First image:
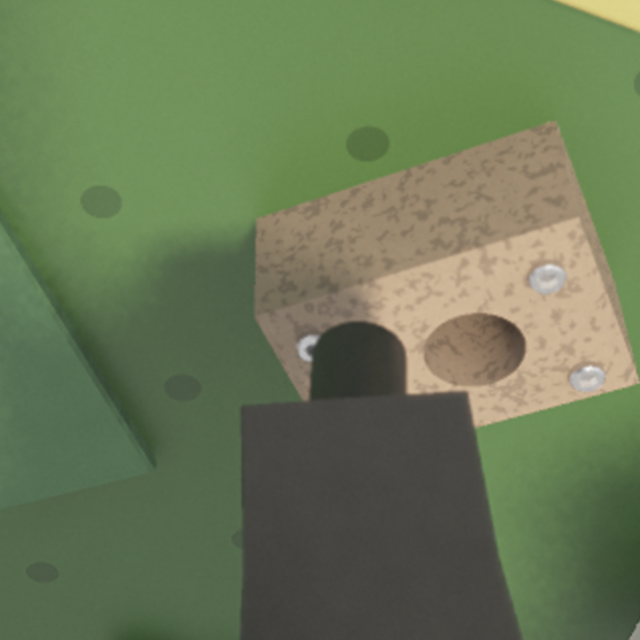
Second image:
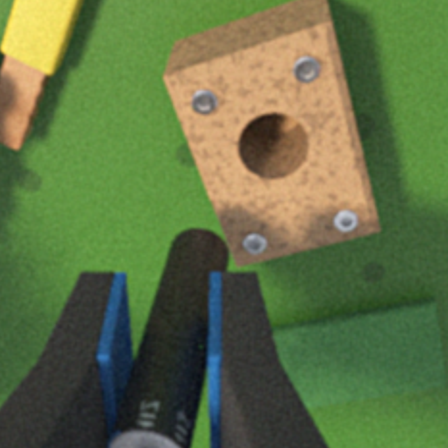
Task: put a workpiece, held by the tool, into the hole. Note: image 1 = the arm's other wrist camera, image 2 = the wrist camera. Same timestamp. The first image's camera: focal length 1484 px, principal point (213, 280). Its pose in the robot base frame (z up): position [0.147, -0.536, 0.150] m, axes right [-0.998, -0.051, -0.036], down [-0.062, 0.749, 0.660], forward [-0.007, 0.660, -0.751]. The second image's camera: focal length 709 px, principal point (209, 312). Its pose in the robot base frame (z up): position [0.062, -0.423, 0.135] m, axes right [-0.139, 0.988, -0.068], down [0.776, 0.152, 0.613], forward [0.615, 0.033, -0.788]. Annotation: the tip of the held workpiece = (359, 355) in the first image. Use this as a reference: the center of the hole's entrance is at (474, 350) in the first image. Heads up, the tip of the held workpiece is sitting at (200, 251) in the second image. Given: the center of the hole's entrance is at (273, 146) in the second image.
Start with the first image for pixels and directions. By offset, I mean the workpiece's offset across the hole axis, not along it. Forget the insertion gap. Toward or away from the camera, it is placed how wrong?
Too much toward the camera
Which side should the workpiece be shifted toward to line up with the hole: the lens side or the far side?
the far side
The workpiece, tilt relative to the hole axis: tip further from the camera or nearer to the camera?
further
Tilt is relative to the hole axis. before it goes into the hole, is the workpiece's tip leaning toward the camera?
no
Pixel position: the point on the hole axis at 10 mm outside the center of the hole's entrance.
(483, 411)
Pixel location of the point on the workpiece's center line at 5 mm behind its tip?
(358, 385)
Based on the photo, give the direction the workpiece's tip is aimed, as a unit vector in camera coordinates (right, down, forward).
[0.09, -0.60, 0.79]
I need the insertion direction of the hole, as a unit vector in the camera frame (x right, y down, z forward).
[0.04, -0.66, 0.75]
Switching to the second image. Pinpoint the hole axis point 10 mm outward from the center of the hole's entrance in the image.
(273, 173)
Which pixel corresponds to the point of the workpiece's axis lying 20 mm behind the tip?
(180, 329)
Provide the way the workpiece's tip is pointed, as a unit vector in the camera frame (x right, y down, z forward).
[0.14, -0.65, 0.75]
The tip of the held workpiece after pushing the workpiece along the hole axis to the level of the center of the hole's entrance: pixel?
(205, 215)
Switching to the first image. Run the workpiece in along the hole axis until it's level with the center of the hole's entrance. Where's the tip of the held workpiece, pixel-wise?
(355, 282)
